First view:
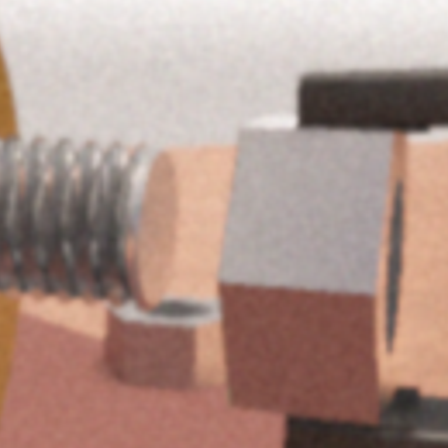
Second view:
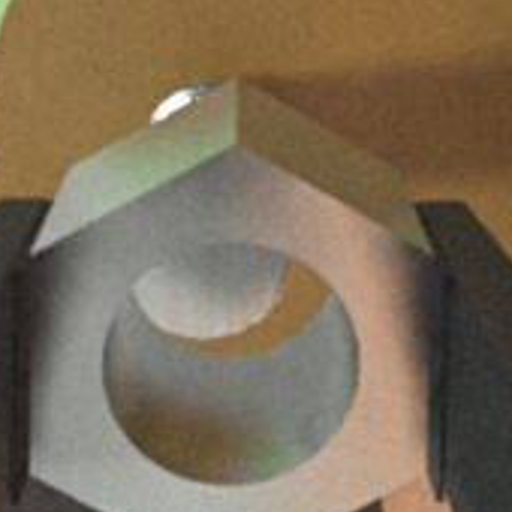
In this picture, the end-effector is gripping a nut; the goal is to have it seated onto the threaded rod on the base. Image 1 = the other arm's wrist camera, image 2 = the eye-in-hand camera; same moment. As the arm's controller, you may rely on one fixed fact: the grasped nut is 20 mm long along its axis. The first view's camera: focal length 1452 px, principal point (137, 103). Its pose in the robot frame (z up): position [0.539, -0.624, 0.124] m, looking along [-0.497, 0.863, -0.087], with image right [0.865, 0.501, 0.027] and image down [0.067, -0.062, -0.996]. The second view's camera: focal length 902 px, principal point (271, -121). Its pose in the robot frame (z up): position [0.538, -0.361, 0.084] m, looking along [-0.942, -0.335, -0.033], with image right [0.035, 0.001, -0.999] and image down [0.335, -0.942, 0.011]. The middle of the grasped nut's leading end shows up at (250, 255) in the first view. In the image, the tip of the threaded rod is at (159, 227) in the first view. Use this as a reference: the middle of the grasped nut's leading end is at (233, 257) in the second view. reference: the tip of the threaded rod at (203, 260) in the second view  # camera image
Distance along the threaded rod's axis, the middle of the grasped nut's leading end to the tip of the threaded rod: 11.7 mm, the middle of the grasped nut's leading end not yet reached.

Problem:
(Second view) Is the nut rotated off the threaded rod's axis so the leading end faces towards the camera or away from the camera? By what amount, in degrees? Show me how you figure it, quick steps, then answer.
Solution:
Leading end at (233, 257)
20 mm back along its center line: (231, 363)
If it were straight, that would be at (231, 363)
The difference has a component of 0.0 px towards the camera
At about 9.77 px/mm, that's 0.0 / 9.77 = 0.0 mm
Its rear end leans asin(0.0 / 20) = 0° that way
Answer: 0°
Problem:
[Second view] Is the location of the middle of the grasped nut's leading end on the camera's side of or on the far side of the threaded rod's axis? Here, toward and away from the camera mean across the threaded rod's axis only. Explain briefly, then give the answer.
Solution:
The second view: leading end at (233, 257), threaded rod at (203, 260)
The first view: leading end at (250, 255), threaded rod at (159, 227)
Let g be the gap along the axis, d the offset away from the second view's camera, and s the offset to the right in the second view
s ≈ 3.7 mm
In the second view it looks -0.5 mm out along the axis: 0.47 g + 0.88 d - 0.03 s = -0.5
In the first view it looks 13.2 mm out along the axis: 0.97 g - 0.25 d + 0.03 s = 13.2
Solving: g = 11.8 mm, d = -6.7 mm
Answer: camera's side
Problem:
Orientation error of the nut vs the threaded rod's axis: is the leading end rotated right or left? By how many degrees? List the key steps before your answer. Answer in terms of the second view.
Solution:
Leading end at (233, 257)
20 mm back along its center line: (231, 363)
If it were straight, that would be at (231, 363)
The difference has a component of 0.0 px left
At about 10.33 px/mm, that's 0.0 / 10.33 = 0.0 mm
Its rear end leans asin(0.0 / 20) = 0° that way
Answer: 0°
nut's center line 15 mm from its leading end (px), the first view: (355, 263)
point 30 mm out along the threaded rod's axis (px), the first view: (375, 243)
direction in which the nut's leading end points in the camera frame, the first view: [-0.96, -0.05, 0.27]
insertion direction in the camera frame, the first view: [-0.96, -0.05, 0.27]
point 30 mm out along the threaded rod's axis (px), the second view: (190, 415)
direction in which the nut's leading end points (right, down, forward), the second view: [-0.03, -0.09, 1.00]
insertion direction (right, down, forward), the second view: [-0.03, -0.09, 1.00]
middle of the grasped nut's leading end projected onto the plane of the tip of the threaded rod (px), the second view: (233, 212)
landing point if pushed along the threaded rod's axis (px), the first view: (170, 248)
